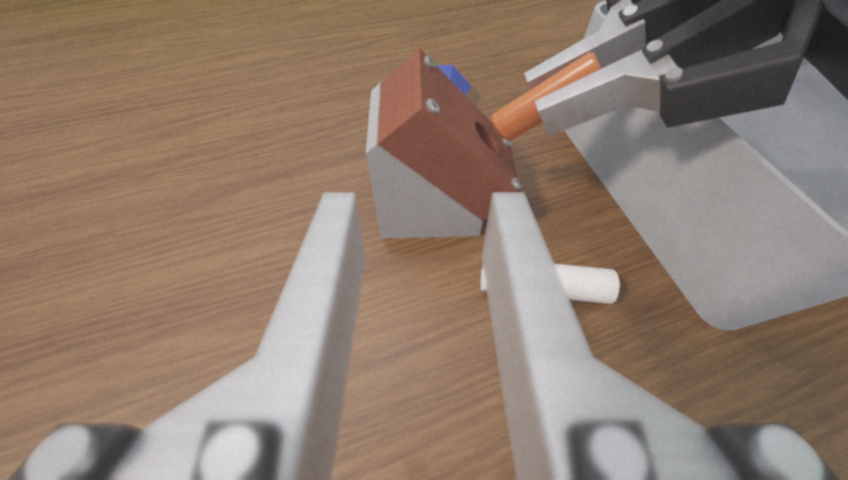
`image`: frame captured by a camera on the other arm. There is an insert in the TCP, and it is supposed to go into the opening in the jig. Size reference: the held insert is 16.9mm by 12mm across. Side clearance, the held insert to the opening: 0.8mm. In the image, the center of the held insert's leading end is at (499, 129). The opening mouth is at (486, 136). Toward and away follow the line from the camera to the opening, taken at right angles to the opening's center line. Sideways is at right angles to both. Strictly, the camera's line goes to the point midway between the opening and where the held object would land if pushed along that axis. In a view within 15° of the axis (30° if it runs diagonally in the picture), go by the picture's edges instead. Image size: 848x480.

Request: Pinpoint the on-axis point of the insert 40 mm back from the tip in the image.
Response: (586, 76)
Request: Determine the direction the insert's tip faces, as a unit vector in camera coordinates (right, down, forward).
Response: [-0.75, 0.36, 0.56]
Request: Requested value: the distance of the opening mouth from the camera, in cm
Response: 18.2 cm
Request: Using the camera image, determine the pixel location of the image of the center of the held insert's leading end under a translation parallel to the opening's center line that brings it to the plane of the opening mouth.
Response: (487, 137)
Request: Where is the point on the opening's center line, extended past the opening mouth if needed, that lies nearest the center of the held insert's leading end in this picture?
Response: (499, 128)
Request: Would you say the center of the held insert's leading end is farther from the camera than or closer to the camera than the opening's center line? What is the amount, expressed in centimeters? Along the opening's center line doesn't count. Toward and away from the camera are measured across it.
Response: 0.0 cm
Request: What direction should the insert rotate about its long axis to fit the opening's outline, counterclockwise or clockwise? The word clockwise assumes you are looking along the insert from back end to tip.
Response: Clockwise
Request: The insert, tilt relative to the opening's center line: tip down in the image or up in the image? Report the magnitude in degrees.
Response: Up, 3°
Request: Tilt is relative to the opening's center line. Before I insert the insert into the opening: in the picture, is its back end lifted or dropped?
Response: Dropped
